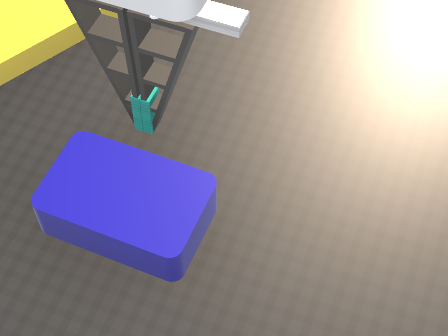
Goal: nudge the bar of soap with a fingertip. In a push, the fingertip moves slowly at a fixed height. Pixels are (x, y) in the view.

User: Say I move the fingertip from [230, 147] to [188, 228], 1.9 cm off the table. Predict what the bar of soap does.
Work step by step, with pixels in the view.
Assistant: In the view, it goes mostly down.
The center of mass is at [126, 204]. Projected to the push's height, it's at [124, 196].
The push's line passes right of the center of mass.
Pushing down, right of the center of mass, turns it clockwise.
Answer: It slides, and turns clockwise by about 35° (seen from above).
